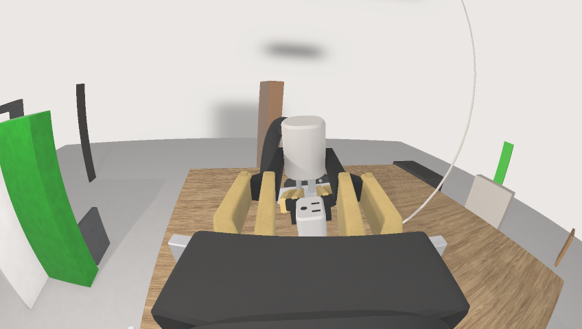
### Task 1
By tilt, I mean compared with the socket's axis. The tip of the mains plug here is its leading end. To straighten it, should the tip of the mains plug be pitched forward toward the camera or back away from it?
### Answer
The tip should be pitched forward toward the camera.
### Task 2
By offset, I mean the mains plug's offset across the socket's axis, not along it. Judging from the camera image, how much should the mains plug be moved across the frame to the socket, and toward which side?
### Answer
1.8 mm toward the right
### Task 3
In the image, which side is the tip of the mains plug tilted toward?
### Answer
Left
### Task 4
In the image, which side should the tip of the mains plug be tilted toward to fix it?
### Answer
Right
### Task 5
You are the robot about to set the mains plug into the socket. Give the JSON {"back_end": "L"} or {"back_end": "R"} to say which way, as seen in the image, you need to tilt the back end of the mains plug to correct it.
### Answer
{"back_end": "L"}
